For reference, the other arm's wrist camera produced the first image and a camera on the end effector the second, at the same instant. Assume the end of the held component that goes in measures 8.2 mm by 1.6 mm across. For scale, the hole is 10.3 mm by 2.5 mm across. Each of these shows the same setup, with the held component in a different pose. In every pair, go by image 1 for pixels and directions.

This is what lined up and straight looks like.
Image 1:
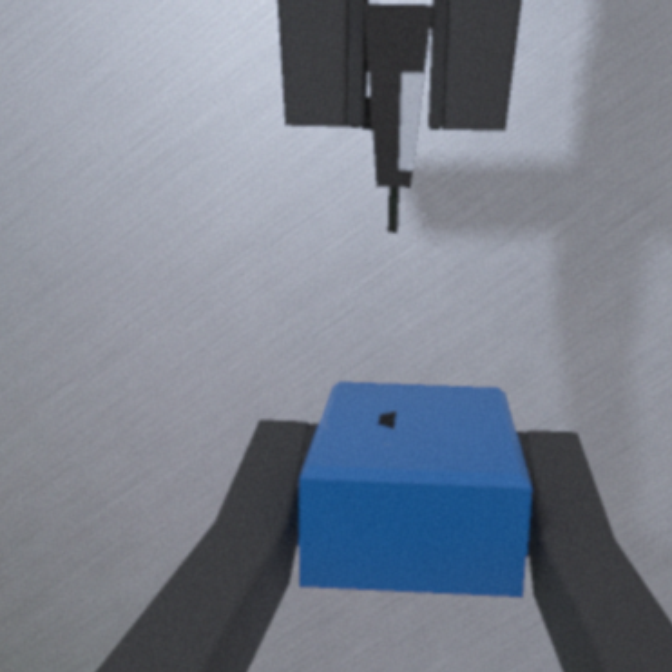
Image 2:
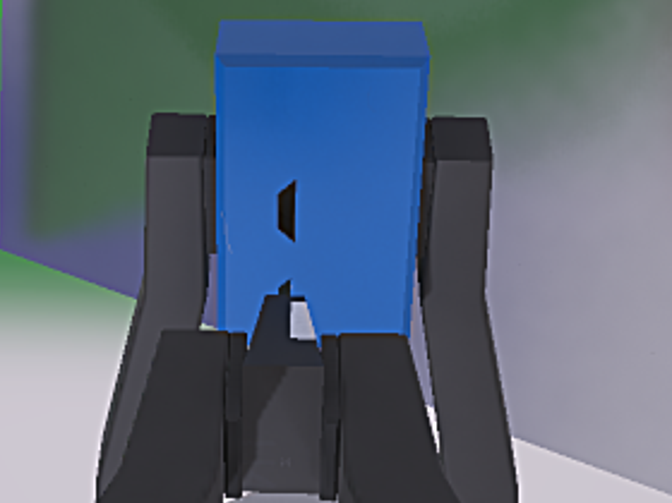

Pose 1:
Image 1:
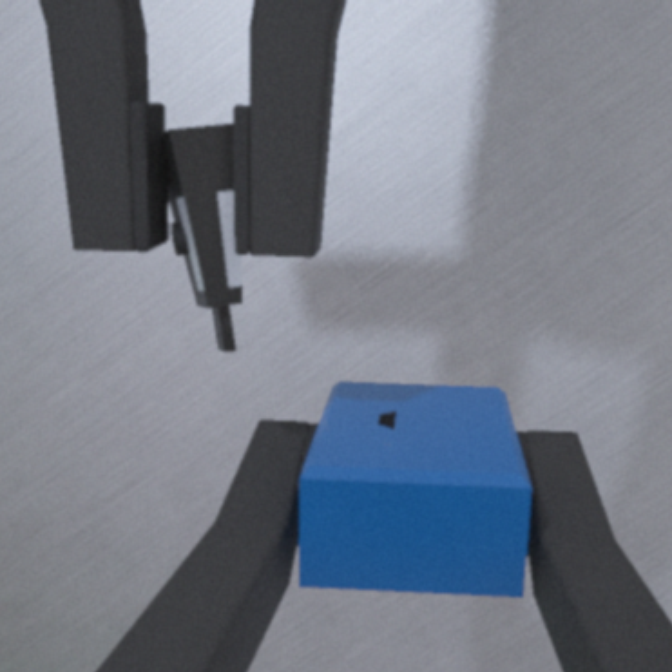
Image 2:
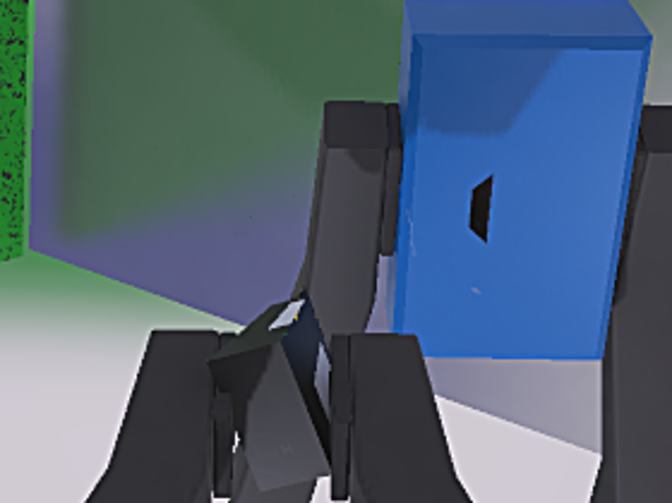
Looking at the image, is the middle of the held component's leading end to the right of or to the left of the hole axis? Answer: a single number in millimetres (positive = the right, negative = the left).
-24.3

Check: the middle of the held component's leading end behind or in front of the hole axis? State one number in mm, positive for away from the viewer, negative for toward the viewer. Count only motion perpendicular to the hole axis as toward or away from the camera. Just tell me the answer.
-7.5

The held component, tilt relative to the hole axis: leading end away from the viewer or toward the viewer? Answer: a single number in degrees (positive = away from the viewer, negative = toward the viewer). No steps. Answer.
-6

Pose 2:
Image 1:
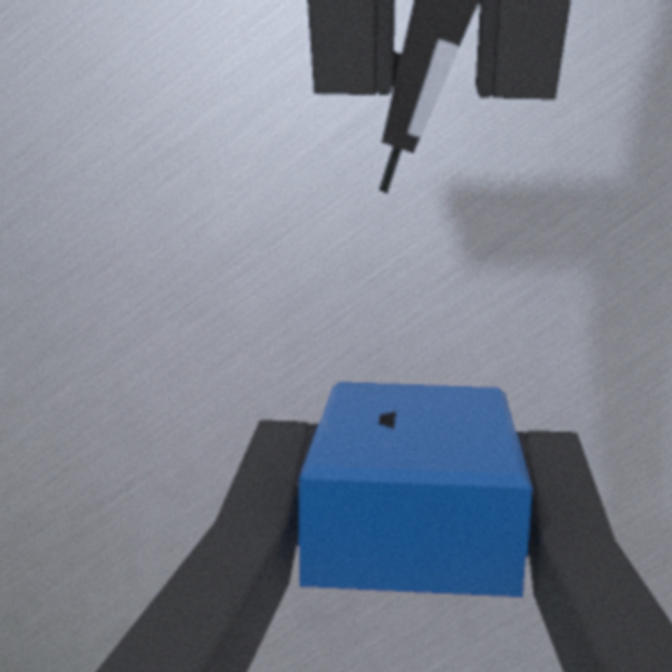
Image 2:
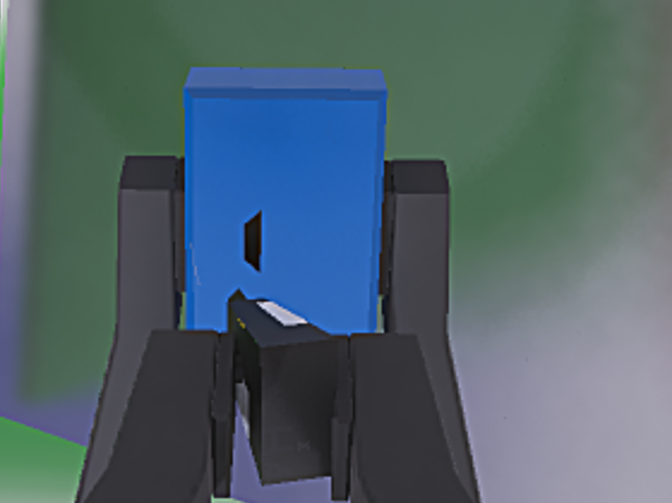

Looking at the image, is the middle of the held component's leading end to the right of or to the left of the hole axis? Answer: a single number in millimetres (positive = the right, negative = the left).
-1.6

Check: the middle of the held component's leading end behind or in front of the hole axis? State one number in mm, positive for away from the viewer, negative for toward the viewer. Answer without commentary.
0.9

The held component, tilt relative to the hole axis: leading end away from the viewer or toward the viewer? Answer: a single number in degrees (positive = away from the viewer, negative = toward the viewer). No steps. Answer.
2

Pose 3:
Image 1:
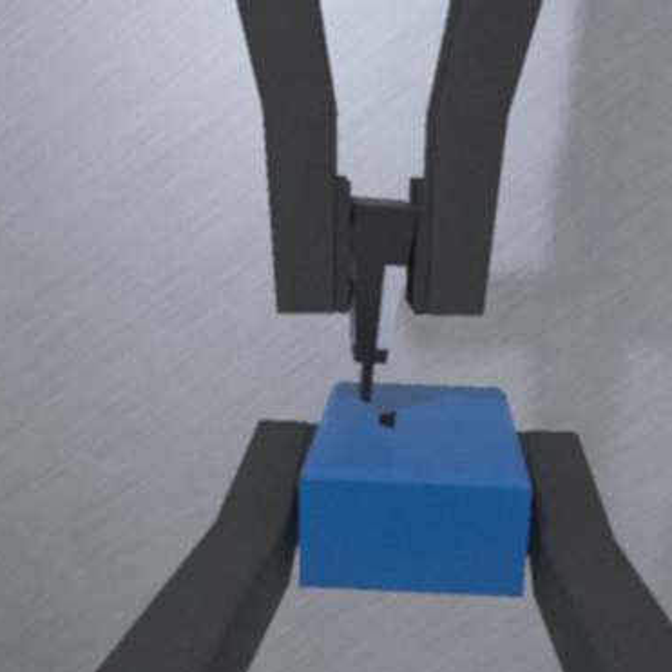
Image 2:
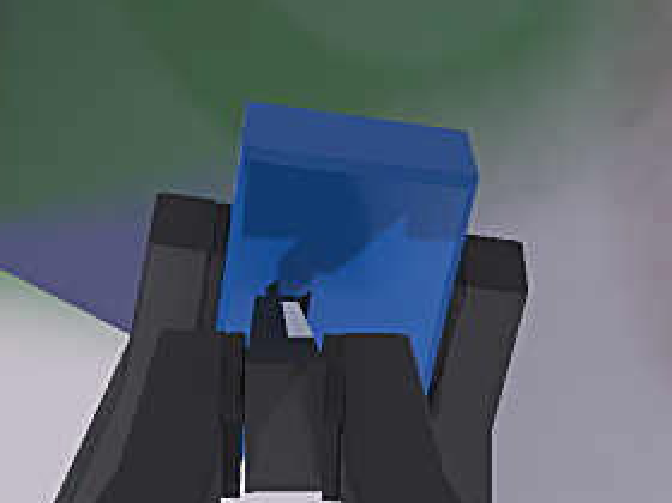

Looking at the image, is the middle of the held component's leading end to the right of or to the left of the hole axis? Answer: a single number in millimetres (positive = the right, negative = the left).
-3.7

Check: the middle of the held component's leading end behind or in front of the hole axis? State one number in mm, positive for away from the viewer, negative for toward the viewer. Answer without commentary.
3.8

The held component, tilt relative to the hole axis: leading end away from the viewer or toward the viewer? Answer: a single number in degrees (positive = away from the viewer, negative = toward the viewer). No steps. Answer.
-1
